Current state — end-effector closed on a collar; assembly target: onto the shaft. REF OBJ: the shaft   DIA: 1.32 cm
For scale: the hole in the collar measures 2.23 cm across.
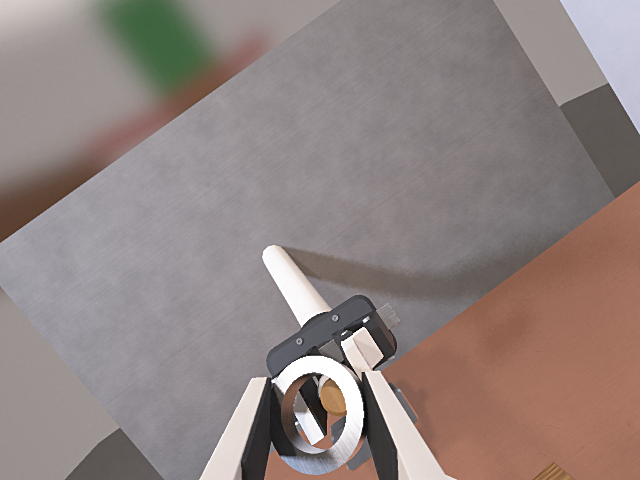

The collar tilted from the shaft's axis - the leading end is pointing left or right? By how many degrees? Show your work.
Leading end at (322, 409)
10 mm back along its center line: (312, 410)
If it were straight, that would be at (320, 413)
The difference has a component of 8.2 px left
At about 3.17 px/mm, that's 8.2 / 3.17 = 2.6 mm
Its rear end leans asin(2.6 / 10) = 15° that way, so its leading end points right
So: right, 15°

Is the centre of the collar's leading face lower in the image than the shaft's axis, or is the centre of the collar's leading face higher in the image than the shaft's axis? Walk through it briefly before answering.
Leading end at (322, 409), shaft at (338, 395)
Gap along the axis ≈ 4.5 mm
Pushed straight on, it lands at (323, 408)
Its miss has a component of 12.6 px down in the image
Scale that way ≈ 3.15 px/mm
Offset = 12.6 / 3.15 = 4.0 mm
So: lower

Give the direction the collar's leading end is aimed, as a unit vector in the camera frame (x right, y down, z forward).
[0.33, 0.45, 0.83]

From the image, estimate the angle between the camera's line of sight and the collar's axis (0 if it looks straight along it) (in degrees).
19°
